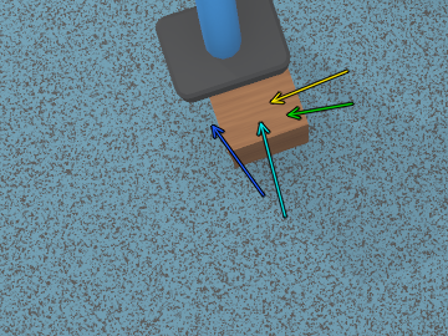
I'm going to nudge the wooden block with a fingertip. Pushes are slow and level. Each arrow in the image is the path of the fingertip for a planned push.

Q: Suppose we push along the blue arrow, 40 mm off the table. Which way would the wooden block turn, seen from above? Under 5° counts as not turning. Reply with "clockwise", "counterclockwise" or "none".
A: clockwise
